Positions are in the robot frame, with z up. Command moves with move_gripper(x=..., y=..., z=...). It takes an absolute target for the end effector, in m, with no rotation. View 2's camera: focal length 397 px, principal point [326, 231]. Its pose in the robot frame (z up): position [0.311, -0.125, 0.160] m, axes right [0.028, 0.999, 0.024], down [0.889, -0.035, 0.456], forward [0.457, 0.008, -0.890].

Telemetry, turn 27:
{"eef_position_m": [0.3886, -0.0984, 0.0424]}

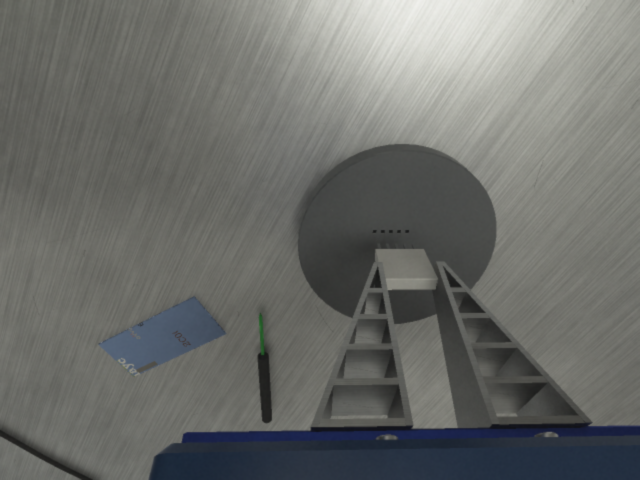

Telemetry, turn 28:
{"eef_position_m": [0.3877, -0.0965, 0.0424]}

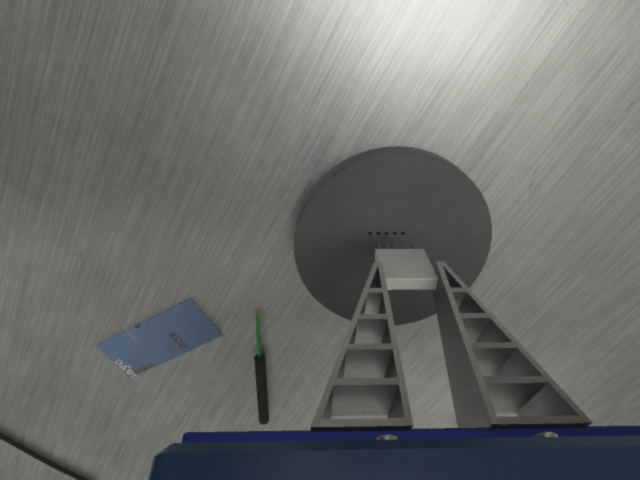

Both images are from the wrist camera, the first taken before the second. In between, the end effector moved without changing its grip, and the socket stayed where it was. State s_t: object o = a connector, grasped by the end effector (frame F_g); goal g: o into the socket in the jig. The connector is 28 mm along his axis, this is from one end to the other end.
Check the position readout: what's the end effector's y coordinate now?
-0.0965

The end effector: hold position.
move_gripper(x=0.3877, y=-0.0965, z=0.0424)

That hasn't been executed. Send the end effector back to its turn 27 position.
move_gripper(x=0.3886, y=-0.0984, z=0.0424)
